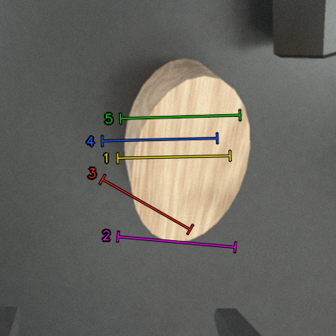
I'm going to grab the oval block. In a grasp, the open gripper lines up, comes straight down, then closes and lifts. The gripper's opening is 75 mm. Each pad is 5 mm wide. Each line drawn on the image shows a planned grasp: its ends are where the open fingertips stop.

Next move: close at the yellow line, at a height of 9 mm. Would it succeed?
Yes.
